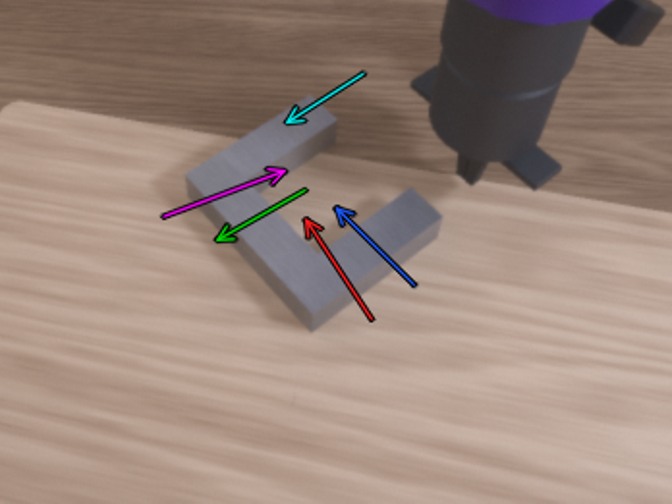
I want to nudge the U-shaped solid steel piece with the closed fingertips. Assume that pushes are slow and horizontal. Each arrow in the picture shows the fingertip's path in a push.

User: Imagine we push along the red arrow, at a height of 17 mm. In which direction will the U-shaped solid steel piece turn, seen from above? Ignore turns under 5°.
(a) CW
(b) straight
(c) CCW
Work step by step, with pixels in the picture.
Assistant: The push goes from (371, 319) to (306, 220).
In the picture, it goes mostly up.
The center of mass is at (299, 213). Projected to the push's height, it's at (299, 208).
The push's line passes through the center of mass.
Pushing up, through the center of mass, slides it with almost no turn.
Answer: b
